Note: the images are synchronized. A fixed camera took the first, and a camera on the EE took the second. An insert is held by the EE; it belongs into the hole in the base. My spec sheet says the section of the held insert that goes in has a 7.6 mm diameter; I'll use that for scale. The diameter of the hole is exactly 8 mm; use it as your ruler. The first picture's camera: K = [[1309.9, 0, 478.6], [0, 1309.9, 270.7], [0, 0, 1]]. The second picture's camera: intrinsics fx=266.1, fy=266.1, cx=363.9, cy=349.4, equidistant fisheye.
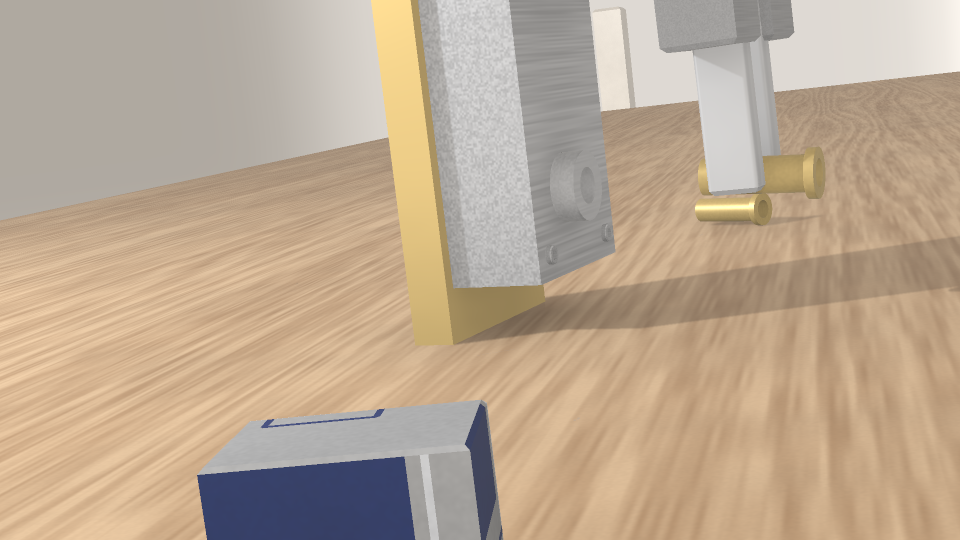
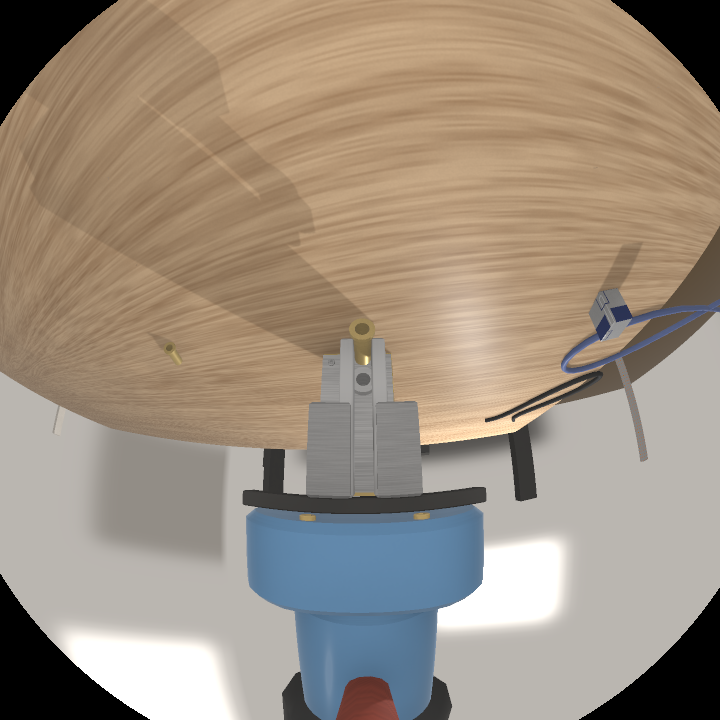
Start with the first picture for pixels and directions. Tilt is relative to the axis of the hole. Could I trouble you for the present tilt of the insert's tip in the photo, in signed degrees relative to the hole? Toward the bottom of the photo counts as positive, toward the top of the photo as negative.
-2°

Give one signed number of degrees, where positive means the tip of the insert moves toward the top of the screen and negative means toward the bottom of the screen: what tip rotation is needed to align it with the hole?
-2

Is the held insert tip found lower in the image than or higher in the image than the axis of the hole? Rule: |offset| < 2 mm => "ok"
ok

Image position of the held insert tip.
(703, 177)

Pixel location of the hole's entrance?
(587, 185)

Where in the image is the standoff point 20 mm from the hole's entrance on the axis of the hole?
(675, 178)

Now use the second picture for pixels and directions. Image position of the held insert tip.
(362, 358)

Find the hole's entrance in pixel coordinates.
(363, 379)

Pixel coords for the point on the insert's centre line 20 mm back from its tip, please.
(362, 334)

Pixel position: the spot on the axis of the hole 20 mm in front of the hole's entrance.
(362, 363)

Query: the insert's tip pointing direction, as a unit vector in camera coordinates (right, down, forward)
[0.01, 0.51, 0.86]

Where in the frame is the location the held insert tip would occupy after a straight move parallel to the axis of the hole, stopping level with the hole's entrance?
(363, 379)

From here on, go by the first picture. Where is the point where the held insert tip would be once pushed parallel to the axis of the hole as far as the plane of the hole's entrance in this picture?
(587, 185)
